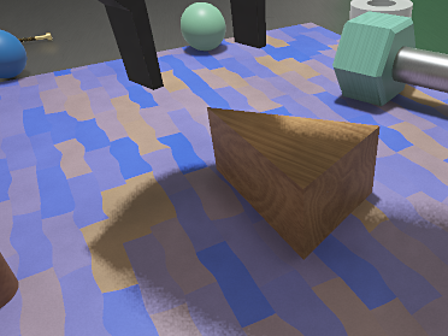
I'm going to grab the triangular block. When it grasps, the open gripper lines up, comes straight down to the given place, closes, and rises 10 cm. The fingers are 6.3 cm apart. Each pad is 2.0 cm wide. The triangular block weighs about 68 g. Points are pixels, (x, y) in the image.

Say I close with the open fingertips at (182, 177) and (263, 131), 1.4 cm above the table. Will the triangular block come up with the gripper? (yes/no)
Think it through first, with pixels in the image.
Way in: clear.
The fingers overlap it by 2.6 cm from their tips.
Width at the pads: 1.3 cm
Once gripped, the pads press on it about 20° from head-on.
Weight: about 68 g
Center of mass: (293, 171), 4.8 cm horizontally from the middle of where it's gripped
The pads can hold that.
Answer: yes
